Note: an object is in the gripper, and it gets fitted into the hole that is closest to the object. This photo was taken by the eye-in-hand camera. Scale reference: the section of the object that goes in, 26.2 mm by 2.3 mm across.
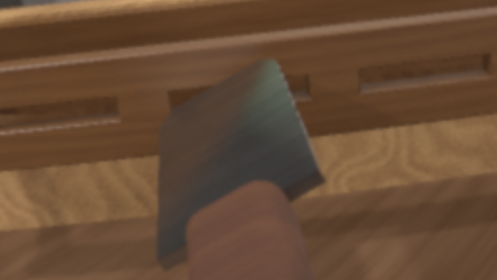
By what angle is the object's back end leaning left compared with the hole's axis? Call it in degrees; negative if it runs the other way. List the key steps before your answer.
Tip at [217, 86]
50 mm back along its center line: [233, 176]
If it were straight, that would be at [245, 174]
The difference has a component of 11.9 px left
At about 6.43 px/mm, that's 11.9 / 6.43 = 1.9 mm
Its back end leans asin(1.9 / 50) = 2° that way, so its tip points right
=> 2

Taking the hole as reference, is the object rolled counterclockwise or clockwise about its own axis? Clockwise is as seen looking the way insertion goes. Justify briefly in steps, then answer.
Across its tip, its midline runs from [175, 111] to [259, 61]
Matched to the hole, that would run from [168, 91] to [266, 81]
So it's rolled about 26° counterclockwise
=> counterclockwise

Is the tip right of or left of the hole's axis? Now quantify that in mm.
left, 3.8 mm

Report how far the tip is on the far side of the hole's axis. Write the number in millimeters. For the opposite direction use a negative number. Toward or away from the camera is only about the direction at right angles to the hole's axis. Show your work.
Tip at [217, 86], hole at [240, 95]
Gap along the axis ≈ 1.8 mm
Pushed straight in, it lands at [216, 84]
Its miss has a component of 18.3 px toward the camera
Scale that way ≈ 4.66 px/mm
Offset = 18.3 / 4.66 = 3.9 mm
=> -3.9
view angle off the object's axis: 17°
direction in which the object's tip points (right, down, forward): [0.00, -0.23, 0.97]
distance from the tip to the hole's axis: 5.5 mm
